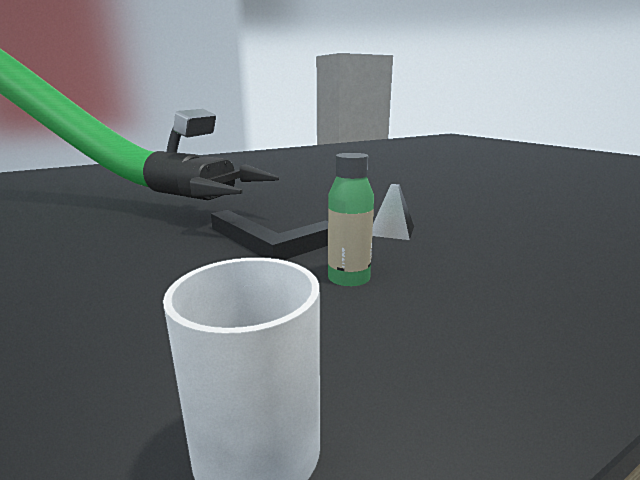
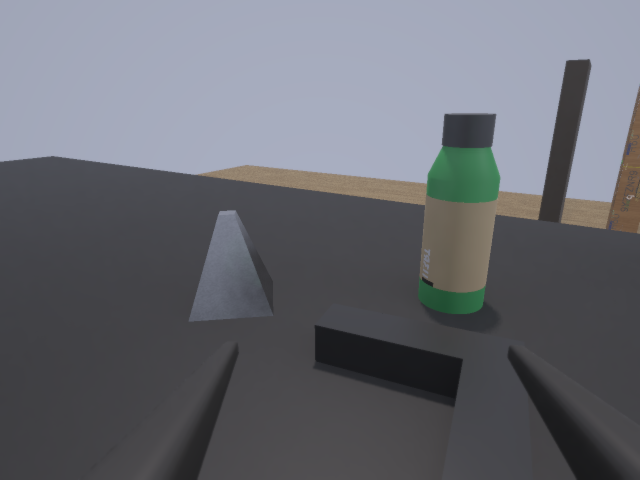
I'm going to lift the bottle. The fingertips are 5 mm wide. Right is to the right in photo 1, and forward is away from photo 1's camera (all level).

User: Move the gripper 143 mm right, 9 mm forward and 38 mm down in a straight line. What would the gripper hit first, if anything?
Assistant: The table
